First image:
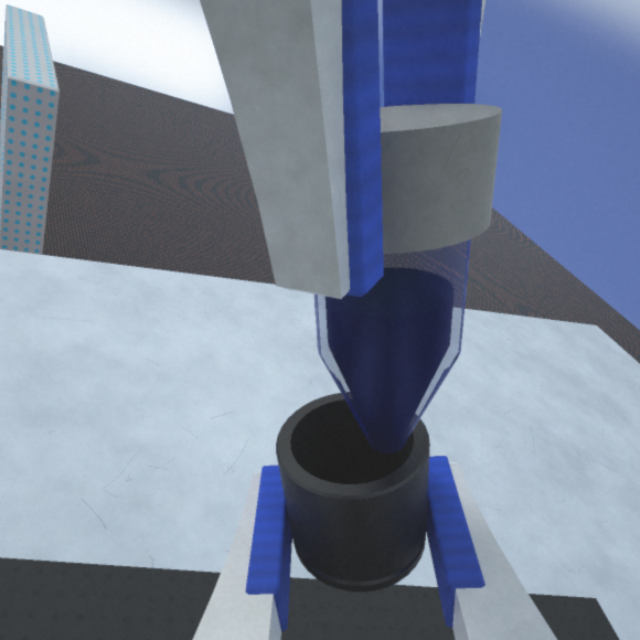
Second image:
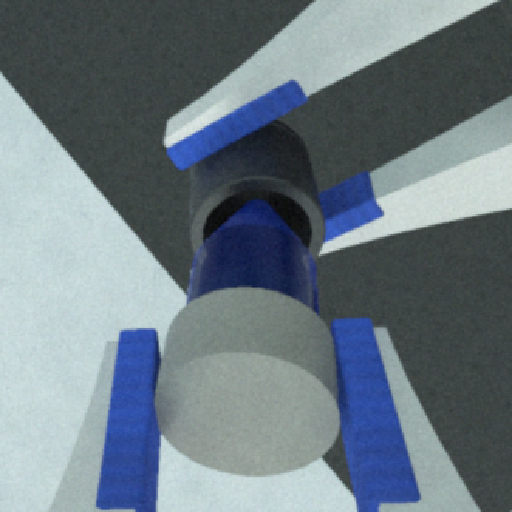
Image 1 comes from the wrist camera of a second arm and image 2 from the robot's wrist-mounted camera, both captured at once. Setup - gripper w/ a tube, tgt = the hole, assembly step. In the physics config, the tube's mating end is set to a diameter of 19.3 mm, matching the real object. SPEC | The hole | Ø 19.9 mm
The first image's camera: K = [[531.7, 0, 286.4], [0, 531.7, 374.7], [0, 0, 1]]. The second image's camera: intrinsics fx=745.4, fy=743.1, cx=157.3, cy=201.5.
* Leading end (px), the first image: [386, 443]
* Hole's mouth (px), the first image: [351, 437]
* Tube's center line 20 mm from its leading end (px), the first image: [387, 327]
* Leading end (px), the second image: [257, 211]
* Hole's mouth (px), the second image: [256, 235]
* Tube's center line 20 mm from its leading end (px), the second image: [252, 285]
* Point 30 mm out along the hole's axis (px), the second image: [269, 353]
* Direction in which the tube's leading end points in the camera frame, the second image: [0.14, -0.56, 0.82]
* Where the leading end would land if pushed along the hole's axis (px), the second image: [256, 206]
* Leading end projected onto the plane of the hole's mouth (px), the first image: [387, 450]
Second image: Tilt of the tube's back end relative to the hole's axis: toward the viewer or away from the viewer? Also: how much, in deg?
1° away
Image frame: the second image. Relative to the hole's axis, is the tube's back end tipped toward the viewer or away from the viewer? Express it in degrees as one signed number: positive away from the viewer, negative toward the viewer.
1
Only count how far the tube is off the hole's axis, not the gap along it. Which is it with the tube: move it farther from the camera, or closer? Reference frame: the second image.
Move it farther from the camera, 6 mm.
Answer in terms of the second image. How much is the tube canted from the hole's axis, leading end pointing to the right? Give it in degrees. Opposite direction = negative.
6
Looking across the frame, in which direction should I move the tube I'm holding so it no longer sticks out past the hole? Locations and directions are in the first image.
To the left.
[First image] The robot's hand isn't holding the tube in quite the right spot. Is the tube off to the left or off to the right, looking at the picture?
It's off to the right.
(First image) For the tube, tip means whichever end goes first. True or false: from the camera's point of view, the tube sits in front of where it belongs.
True
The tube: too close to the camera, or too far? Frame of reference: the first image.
Too close
